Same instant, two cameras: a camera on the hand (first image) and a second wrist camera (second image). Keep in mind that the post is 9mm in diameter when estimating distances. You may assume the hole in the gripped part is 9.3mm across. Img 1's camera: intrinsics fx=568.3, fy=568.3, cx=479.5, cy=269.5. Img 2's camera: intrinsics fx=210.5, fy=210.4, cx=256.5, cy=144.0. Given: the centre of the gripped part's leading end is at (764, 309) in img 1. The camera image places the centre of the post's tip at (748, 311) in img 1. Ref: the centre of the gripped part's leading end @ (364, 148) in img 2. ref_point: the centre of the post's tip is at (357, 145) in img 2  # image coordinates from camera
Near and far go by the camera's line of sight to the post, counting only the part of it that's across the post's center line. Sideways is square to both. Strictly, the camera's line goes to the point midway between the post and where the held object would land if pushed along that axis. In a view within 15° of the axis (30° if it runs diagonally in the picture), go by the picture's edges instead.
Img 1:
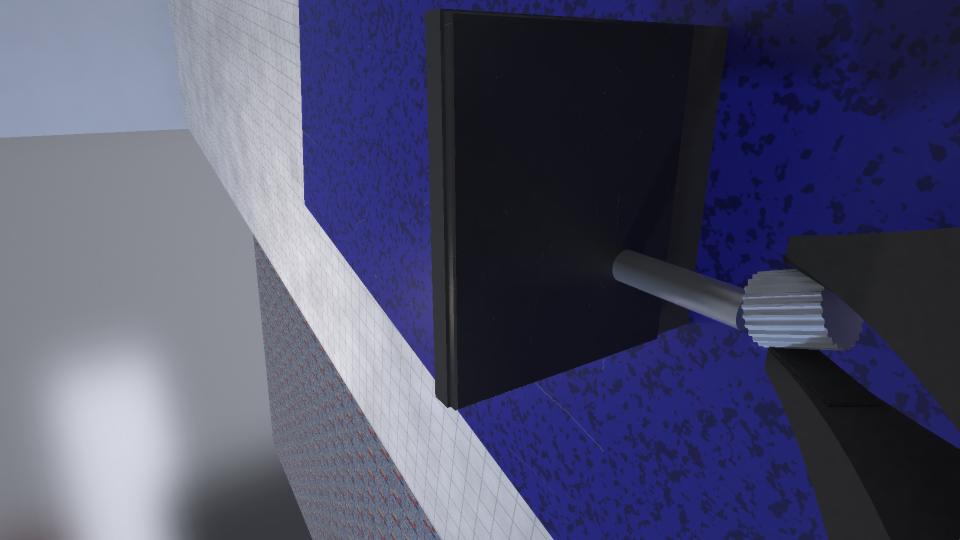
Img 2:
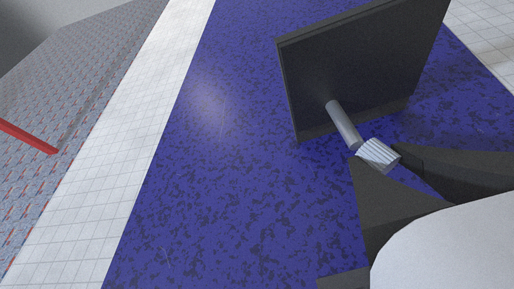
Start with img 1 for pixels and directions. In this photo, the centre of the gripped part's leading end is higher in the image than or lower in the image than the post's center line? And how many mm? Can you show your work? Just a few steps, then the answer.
Leading end at (764, 309), post at (748, 311)
Gap along the axis ≈ 4.0 mm
Pushed straight on, it lands at (747, 302)
Its miss has a component of 7.8 px up in the image
Scale that way ≈ 4.55 px/mm
Offset = 7.8 / 4.55 = 1.7 mm
Answer: higher, 1.7 mm
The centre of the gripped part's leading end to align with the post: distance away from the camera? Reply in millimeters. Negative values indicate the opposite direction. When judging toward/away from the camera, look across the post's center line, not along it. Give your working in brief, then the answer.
Img 1: leading end at (764, 309), post at (748, 311)
Img 2: leading end at (364, 148), post at (357, 145)
Let g be the gap along the axis, d the offset away from img 1's camera, and s the offset downward in img 1
s ≈ -1.7 mm
In img 1 it looks 2.7 mm out along the axis: 0.89 g + 0.46 d = 2.7
In img 2 it looks 2.6 mm across the axis (right is positive): -0.7 d - 0.71 s = 2.6
Solving: g = 4.1 mm, d = -2.0 mm
Answer: 2.0
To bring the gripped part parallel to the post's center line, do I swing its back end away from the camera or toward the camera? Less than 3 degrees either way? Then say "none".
away
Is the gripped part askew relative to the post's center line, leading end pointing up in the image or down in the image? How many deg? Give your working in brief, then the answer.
Leading end at (764, 309)
10 mm back along its center line: (812, 308)
If it were straight, that would be at (811, 326)
The difference has a component of 17.0 px up in the image
At about 5.05 px/mm, that's 17.0 / 5.05 = 3.4 mm
Its back end leans asin(3.4 / 10) = 20° that way, so its leading end points down in the image
Answer: down, 20 degrees
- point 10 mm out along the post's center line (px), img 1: (792, 328)
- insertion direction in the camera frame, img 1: [-0.54, -0.28, 0.79]
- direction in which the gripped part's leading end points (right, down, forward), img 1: [-0.53, 0.08, 0.84]
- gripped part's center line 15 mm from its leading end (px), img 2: (388, 166)
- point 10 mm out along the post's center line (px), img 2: (365, 159)
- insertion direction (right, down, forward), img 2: [-0.18, -0.76, 0.62]
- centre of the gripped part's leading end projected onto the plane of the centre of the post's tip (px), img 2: (361, 143)
